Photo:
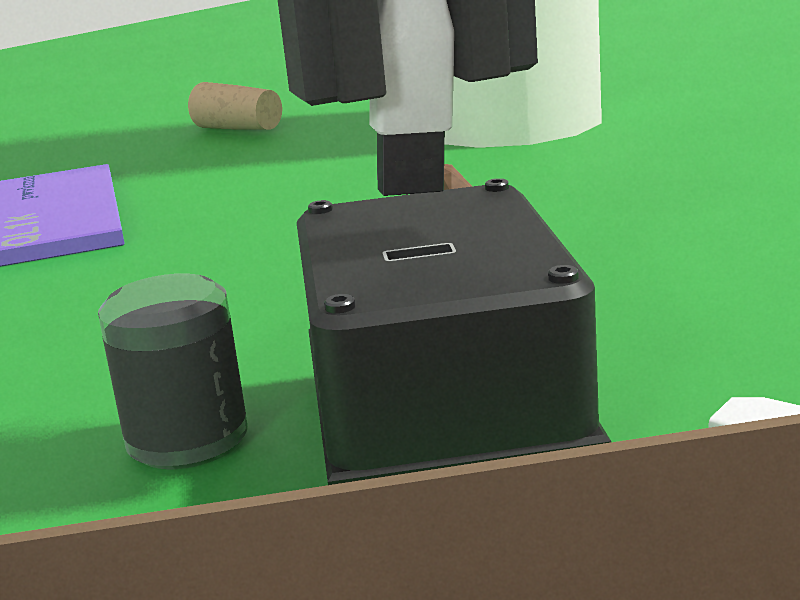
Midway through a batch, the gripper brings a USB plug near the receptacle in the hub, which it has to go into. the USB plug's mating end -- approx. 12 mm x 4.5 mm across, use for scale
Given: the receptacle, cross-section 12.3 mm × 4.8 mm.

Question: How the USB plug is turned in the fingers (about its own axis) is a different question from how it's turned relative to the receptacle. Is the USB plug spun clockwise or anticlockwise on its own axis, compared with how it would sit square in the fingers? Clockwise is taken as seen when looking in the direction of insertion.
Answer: Clockwise

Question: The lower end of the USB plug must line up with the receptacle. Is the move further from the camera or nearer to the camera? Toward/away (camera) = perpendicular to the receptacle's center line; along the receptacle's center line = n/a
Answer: Nearer

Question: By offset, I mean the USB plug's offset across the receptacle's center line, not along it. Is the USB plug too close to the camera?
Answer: No.

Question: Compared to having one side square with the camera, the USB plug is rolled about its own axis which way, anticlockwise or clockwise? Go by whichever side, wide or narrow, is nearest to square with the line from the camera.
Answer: Anticlockwise

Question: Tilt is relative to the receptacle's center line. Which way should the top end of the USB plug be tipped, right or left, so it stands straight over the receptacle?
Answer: It should be tipped left.

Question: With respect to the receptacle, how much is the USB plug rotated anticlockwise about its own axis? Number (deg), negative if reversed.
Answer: 8.5

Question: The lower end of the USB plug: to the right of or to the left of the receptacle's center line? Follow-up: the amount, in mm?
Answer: 0.6 mm left

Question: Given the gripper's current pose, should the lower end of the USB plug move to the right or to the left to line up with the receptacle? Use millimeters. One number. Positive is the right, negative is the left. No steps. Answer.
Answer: 0.6

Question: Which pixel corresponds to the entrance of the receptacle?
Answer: [419, 252]

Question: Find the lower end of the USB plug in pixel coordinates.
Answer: [410, 190]

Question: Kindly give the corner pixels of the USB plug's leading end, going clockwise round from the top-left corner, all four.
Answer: [376, 190], [437, 185], [444, 191], [382, 196]

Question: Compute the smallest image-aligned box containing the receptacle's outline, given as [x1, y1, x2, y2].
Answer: [385, 244, 453, 260]

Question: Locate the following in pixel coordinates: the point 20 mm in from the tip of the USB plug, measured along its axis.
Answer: [411, 85]

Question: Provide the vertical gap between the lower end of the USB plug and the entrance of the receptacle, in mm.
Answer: 10.6

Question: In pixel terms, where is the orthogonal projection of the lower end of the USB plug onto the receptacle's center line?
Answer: [414, 198]

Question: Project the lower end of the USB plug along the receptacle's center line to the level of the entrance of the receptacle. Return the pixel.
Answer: [415, 243]
